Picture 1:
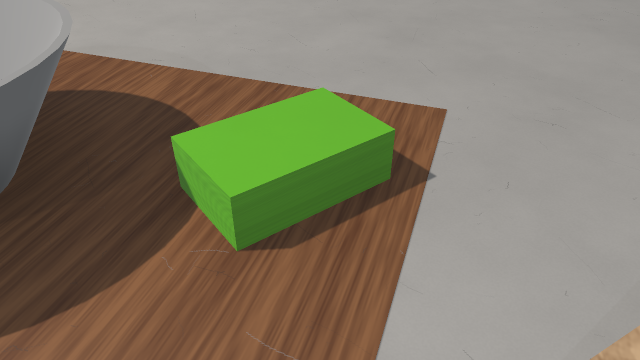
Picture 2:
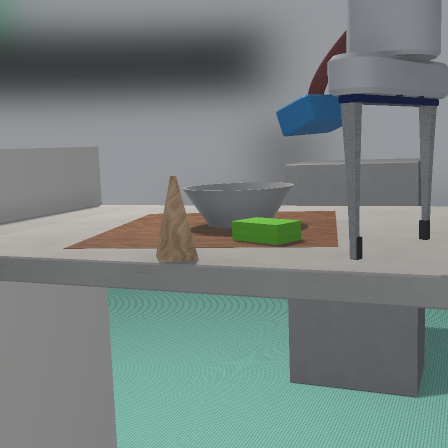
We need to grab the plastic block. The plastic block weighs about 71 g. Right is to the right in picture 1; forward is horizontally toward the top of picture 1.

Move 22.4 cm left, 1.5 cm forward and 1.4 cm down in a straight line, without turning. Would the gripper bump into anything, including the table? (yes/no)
no
